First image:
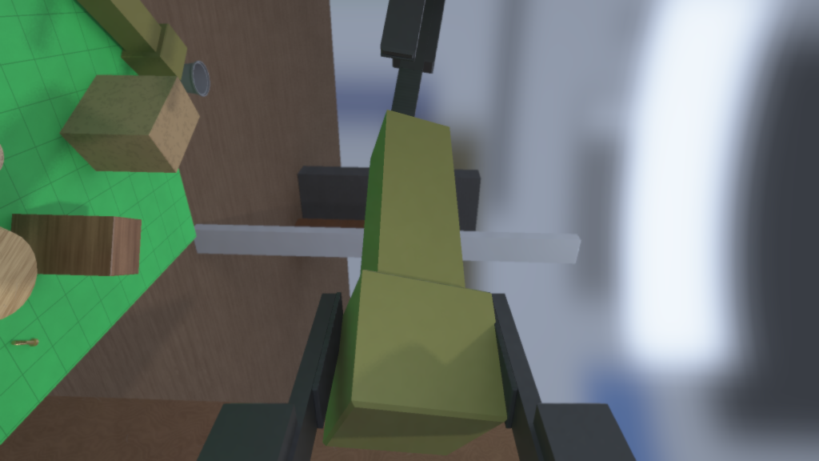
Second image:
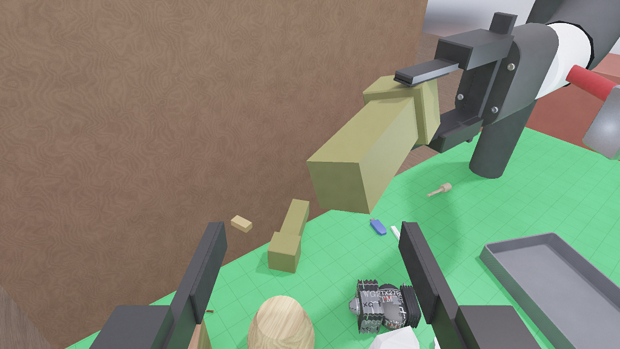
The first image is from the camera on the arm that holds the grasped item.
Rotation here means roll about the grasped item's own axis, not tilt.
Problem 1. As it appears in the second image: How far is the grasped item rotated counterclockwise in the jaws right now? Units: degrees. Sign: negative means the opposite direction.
18
